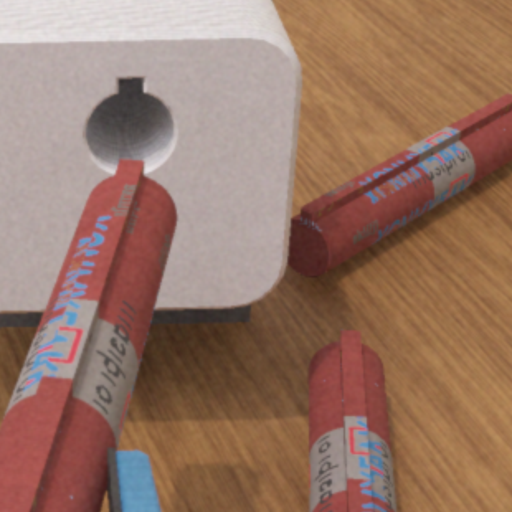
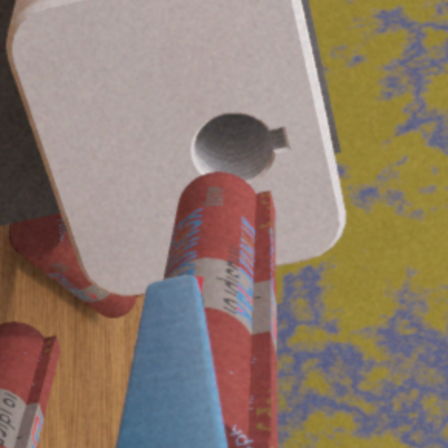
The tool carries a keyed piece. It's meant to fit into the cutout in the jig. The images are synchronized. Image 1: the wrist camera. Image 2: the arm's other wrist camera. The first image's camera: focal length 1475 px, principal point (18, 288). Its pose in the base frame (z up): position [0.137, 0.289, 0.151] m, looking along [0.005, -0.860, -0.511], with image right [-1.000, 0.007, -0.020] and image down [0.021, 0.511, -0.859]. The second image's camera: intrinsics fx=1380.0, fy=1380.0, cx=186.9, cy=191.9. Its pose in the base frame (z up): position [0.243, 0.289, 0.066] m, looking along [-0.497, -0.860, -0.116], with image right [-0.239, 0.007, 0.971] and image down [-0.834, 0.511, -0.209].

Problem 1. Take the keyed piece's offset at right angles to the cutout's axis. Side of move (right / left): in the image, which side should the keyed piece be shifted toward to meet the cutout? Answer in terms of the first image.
Right
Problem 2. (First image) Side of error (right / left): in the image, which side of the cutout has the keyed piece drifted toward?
Left
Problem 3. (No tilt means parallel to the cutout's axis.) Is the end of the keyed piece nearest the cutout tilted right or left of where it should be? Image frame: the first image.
right
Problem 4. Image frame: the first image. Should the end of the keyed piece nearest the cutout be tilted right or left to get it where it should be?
left
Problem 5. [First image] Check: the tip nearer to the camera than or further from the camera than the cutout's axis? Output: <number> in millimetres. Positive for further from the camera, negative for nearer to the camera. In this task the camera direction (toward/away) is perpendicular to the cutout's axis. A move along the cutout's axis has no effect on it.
3
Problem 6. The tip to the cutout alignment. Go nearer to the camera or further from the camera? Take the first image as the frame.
nearer
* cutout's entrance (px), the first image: (130, 133)
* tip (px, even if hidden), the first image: (131, 213)
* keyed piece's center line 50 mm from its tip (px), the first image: (72, 395)
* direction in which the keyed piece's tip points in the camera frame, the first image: [0.22, -0.51, 0.83]
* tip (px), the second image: (219, 210)
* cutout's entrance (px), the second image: (233, 149)
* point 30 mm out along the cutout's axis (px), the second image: (240, 235)
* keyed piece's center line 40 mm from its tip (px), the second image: (209, 299)
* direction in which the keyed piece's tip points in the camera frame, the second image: [0.06, -0.31, 0.95]
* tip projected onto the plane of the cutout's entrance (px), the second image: (215, 147)
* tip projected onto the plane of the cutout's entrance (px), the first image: (121, 150)
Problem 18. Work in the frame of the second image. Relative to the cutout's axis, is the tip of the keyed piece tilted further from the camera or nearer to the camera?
further
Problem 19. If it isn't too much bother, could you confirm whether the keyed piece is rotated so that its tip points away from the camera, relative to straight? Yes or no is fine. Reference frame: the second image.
Yes
